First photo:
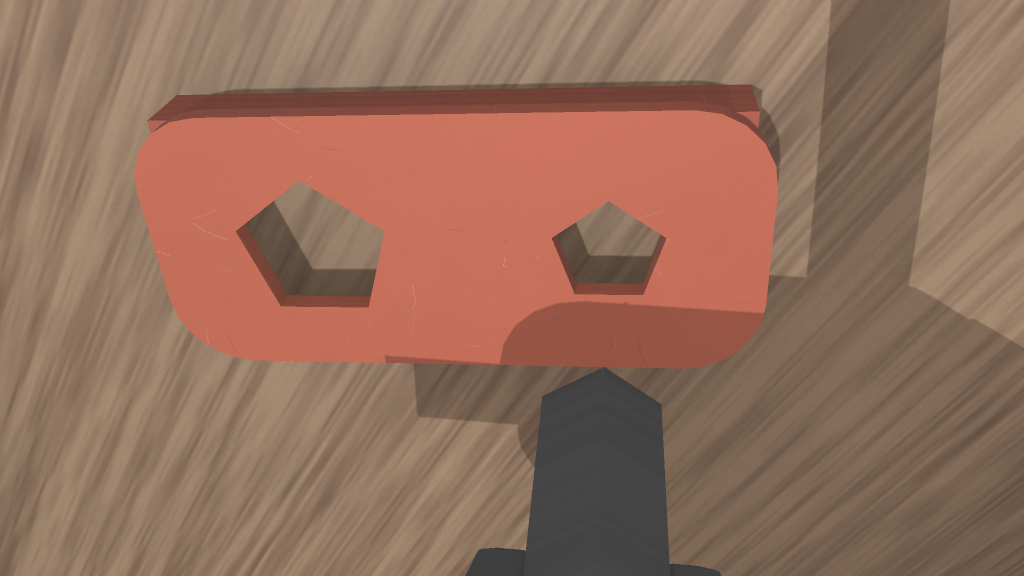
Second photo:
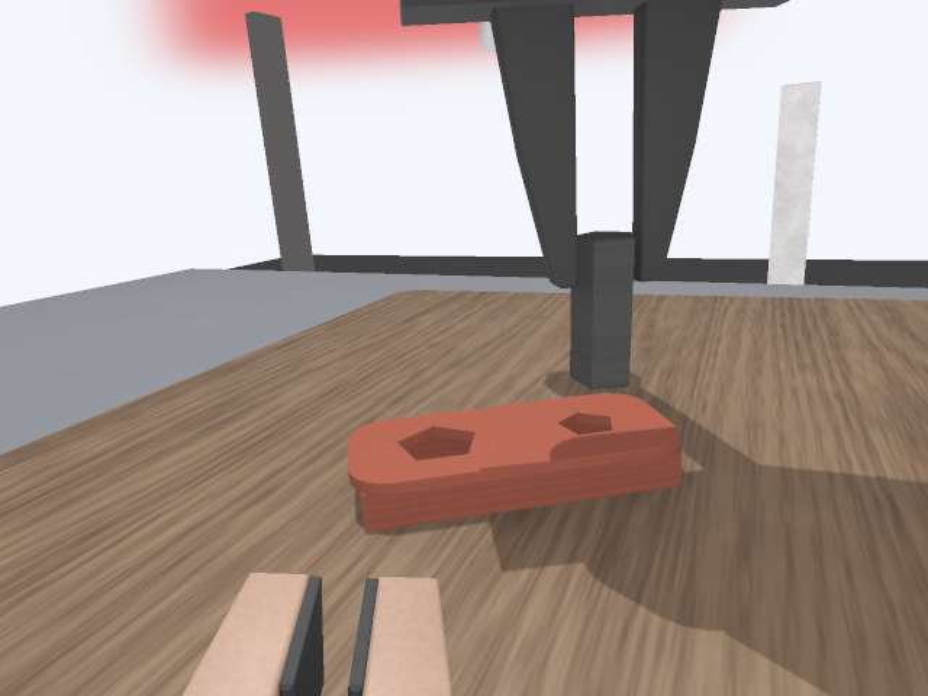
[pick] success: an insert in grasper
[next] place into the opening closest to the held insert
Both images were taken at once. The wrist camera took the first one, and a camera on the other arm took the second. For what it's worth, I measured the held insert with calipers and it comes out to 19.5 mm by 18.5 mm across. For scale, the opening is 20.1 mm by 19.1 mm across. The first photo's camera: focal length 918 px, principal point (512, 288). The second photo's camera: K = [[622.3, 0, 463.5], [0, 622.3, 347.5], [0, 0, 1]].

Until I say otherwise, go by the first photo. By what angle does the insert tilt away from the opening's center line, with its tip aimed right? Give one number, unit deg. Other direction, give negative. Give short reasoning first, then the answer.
Tip at (600, 411)
30 mm back along its center line: (596, 557)
If it were straight, that would be at (594, 550)
The difference has a component of 2.4 px right
At about 7.2 px/mm, that's 2.4 / 7.2 = 0.3 mm
Its tail end leans asin(0.3 / 30) = 1° that way, so its tip points left
So: -1

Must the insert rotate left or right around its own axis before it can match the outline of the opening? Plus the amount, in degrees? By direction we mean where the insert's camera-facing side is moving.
4° left

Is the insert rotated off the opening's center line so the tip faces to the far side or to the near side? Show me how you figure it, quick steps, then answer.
Tip at (600, 411)
30 mm back along its center line: (596, 557)
If it were straight, that would be at (594, 550)
The difference has a component of 6.6 px to the far side
At about 4.93 px/mm, that's 6.6 / 4.93 = 1.3 mm
Its tail end leans asin(1.3 / 30) = 2° that way, so its tip points to the near side
So: Near side

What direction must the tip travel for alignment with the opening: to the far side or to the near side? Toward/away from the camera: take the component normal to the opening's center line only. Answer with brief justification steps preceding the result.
The first photo: tip at (600, 411), opening at (608, 254)
The second photo: tip at (602, 379), opening at (587, 423)
Let g be the gap along the axis, d the offset away from the first photo's camera, and s the offset to the right in the first photo
s ≈ -0.2 mm
In the first photo it looks 26.2 mm out along the axis: 0.5 g + 0.86 d = 26.2
In the second photo it looks 14.1 mm out along the axis: 0.92 g - 0.38 d + 0.12 s = 14.1
Solving: g = 22.5 mm, d = 17.4 mm
So: Near side
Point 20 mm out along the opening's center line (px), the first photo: (605, 317)
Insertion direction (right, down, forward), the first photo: [0.11, -0.54, 0.84]
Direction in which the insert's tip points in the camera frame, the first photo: [0.10, -0.57, 0.81]
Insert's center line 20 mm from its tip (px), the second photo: (603, 320)
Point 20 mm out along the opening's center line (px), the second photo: (586, 370)
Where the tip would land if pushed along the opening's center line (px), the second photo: (602, 443)
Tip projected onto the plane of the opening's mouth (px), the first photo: (604, 333)

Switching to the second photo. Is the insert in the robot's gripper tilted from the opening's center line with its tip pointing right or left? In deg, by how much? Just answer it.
1° left
